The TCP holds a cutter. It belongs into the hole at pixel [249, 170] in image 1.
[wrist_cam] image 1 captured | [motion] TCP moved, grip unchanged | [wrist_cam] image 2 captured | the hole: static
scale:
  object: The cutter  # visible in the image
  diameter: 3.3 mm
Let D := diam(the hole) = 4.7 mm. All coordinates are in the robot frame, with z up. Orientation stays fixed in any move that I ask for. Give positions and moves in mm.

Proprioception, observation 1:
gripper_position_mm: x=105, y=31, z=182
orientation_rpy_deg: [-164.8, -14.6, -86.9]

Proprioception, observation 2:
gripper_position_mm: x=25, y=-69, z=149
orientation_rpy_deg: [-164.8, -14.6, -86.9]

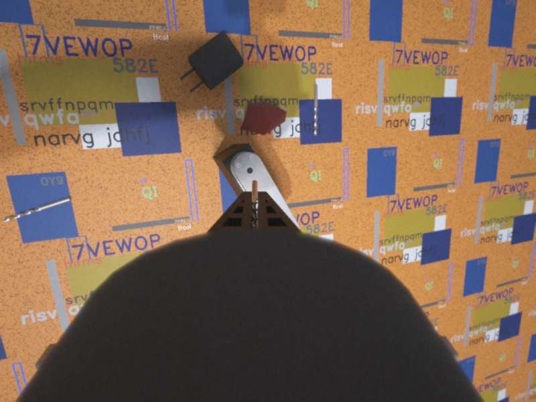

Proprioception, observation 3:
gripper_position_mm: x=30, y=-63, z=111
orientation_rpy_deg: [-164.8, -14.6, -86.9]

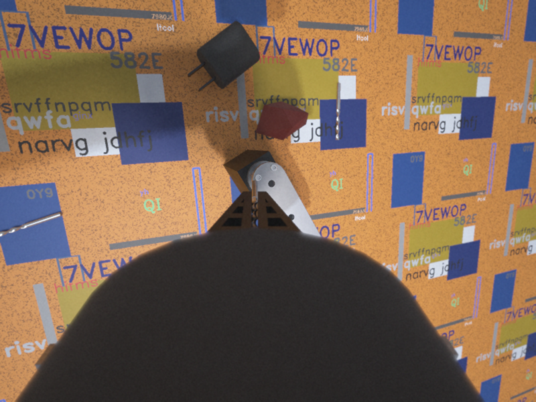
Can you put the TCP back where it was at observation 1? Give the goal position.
x=105, y=31, z=182
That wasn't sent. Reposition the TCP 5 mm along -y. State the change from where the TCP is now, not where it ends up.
x=0, y=-5, z=0
